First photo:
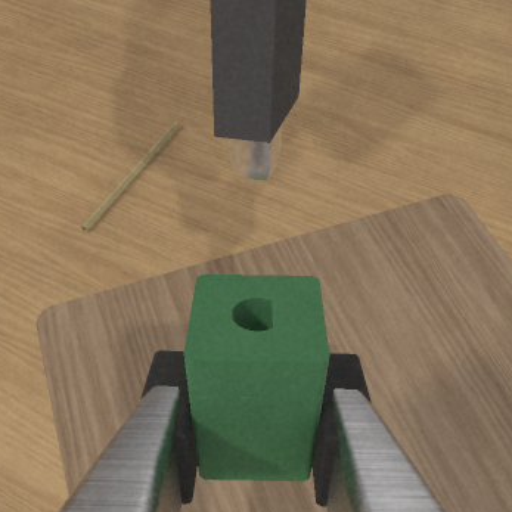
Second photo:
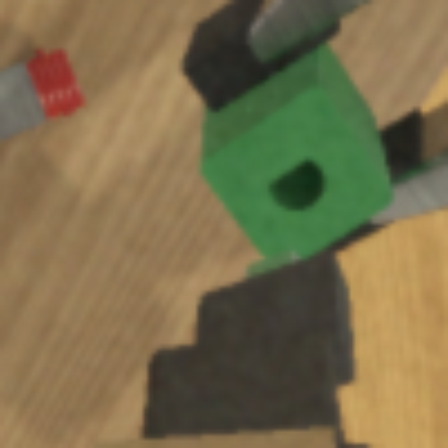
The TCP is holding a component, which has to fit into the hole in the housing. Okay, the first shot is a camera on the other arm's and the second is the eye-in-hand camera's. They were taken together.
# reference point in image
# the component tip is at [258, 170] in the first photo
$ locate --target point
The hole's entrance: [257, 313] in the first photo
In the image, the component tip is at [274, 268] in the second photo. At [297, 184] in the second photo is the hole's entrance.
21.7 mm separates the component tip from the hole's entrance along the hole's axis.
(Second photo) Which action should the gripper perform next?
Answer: Twist the component 13° counterclockwise, as seen from its tail end. Shift the component 4 mm right and 2 mm toward the camera. Then guide it straight in.
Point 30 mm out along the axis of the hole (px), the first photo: [260, 118]
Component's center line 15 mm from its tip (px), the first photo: [262, 42]
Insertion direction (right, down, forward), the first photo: [-0.01, 0.72, 0.70]
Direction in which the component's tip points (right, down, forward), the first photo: [-0.02, 0.74, 0.68]
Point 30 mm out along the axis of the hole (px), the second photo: [304, 278]
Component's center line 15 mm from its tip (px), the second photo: [273, 322]
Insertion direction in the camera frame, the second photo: [0.01, -0.62, 0.78]
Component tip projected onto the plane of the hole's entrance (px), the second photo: [271, 201]
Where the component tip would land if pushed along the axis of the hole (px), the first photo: [256, 296]
